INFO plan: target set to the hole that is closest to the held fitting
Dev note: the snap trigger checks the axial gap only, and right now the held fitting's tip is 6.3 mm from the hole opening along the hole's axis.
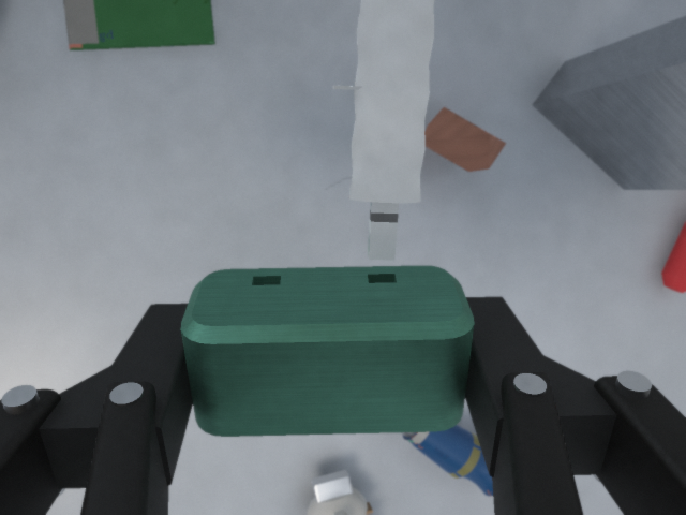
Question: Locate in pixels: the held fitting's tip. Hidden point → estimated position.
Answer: (380, 257)
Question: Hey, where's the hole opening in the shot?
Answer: (381, 278)
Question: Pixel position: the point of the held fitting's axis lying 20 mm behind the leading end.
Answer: (389, 133)
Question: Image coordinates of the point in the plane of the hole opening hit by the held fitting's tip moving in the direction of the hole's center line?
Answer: (379, 290)
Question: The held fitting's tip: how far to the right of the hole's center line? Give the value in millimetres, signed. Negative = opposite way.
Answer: -0.3
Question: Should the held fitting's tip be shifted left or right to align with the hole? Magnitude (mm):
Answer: 0.3 mm right
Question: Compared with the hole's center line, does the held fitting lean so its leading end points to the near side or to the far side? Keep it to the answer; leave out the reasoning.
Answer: Near side
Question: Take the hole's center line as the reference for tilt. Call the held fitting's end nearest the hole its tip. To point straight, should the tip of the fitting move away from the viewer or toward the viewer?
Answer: away
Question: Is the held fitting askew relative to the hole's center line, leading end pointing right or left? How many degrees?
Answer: 2 degrees left
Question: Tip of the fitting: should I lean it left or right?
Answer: Right.
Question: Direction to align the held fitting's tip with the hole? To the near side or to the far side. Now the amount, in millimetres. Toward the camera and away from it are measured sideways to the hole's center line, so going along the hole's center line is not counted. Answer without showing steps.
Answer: 4.0 mm to the far side
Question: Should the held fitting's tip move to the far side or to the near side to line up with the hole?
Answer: Far side
